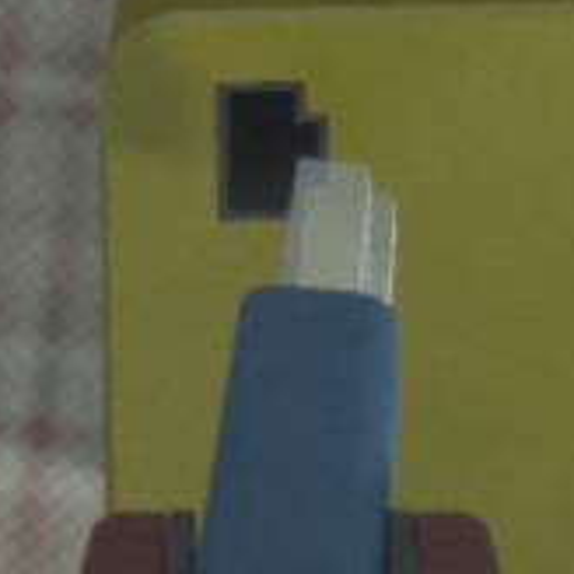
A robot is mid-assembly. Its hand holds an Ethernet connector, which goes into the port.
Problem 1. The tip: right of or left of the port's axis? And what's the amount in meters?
0.007 m right

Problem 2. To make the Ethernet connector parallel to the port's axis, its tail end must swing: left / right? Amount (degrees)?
8 deg right

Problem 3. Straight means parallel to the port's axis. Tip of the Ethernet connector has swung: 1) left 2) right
2

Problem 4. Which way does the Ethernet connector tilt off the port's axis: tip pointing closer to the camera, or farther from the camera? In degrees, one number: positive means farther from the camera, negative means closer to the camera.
-16

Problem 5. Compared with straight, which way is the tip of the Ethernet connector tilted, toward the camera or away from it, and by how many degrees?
Toward the camera, 16°

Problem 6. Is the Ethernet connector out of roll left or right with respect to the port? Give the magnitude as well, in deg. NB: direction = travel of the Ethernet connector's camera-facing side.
1 deg right

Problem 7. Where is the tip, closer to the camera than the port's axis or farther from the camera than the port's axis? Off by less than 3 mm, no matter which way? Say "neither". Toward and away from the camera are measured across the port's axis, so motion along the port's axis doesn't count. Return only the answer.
neither

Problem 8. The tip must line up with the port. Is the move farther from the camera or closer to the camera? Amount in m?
0.000 m
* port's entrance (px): [261, 150]
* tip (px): [335, 210]
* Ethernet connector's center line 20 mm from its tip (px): [312, 407]
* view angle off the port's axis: 28 deg
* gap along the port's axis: 0.011 m
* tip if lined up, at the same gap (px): [260, 209]
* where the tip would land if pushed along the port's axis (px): [331, 151]
